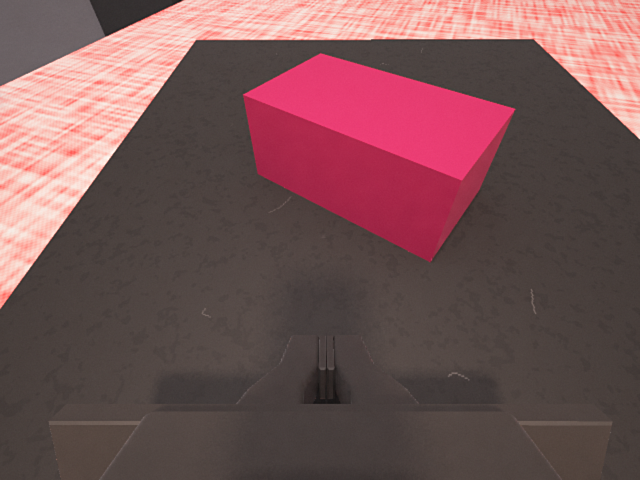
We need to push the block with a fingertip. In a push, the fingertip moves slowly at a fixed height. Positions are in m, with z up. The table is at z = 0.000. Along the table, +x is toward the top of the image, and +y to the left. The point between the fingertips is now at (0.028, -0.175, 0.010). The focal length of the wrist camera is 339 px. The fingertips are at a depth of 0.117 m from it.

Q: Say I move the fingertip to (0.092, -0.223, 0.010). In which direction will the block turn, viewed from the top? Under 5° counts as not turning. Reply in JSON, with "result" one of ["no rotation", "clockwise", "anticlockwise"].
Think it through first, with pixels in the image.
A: The push goes from (326, 348) to (427, 216).
In the image, it goes mostly up.
The center of mass is at (369, 145). Projected to the push's height, it's at (366, 167).
The push's line passes right of the center of mass.
Pushing up, right of the center of mass, turns it counterclockwise.
Answer: {"result": "anticlockwise"}
